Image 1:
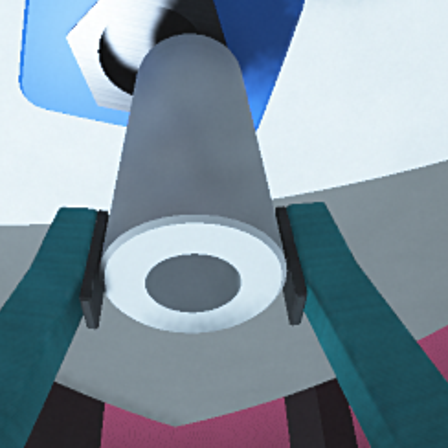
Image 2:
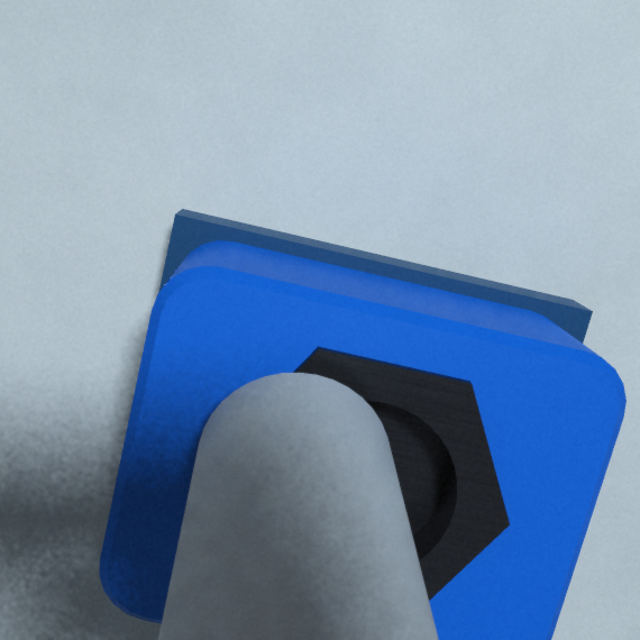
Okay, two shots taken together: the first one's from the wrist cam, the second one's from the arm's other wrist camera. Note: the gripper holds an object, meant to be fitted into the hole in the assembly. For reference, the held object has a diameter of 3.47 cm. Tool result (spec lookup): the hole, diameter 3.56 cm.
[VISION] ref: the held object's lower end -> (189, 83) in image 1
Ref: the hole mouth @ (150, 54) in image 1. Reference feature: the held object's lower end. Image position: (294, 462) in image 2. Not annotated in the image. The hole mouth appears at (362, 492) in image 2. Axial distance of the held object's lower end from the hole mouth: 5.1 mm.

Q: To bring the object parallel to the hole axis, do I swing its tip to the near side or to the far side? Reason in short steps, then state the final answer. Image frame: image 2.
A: Tip at (294, 462)
30 mm back along its center line: (295, 556)
If it were straight, that would be at (296, 537)
The difference has a component of 19.6 px to the far side
At about 6.32 px/mm, that's 19.6 / 6.32 = 3.1 mm
Its rear end leans asin(3.1 / 30) = 6° that way, so its tip points to the near side
Final answer: far side
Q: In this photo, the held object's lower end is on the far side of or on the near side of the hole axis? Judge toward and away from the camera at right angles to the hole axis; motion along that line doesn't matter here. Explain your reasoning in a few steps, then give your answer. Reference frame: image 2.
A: Image 2: tip at (294, 462), hole at (362, 492)
Image 1: tip at (189, 83), hole at (150, 54)
Let g be the gap along the axis, d the offset away from image 2's camera, and s the offset to the right in image 2
s ≈ -11.6 mm
In image 2 it looks -7.5 mm out along the axis: 0.4 g + 0.91 d + 0.08 s = -7.5
In image 1 it looks 7.6 mm out along the axis: 0.49 g - 0.84 d + 0.23 s = 7.6
Solving: g = 4.9 mm, d = -9.4 mm
Final answer: near side
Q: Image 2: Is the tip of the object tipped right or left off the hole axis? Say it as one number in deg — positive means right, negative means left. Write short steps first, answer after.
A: Tip at (294, 462)
30 mm back along its center line: (295, 556)
If it were straight, that would be at (296, 537)
The difference has a component of 3.0 px left
At about 6.81 px/mm, that's 3.0 / 6.81 = 0.4 mm
Its rear end leans asin(0.4 / 30) = 1° that way, so its tip points right
Final answer: 1
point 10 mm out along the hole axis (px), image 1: (148, 70)
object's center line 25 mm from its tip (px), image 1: (190, 122)
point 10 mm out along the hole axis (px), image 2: (366, 514)
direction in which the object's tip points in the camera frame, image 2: [0.00, -0.31, 0.95]
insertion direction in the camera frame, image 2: [0.00, -0.20, 0.98]
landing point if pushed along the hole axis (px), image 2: (293, 452)
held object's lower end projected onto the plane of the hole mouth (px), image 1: (189, 75)
